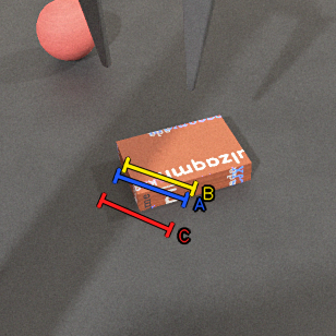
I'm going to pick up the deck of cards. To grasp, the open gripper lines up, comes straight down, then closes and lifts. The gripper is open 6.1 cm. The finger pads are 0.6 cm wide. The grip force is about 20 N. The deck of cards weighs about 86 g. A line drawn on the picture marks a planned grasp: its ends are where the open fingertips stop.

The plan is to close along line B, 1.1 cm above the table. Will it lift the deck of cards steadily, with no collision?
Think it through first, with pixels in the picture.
Open fingertips: [126, 164] and [193, 188]
Way in: a finger hits the deck of cards at [123, 154].
Answer: No
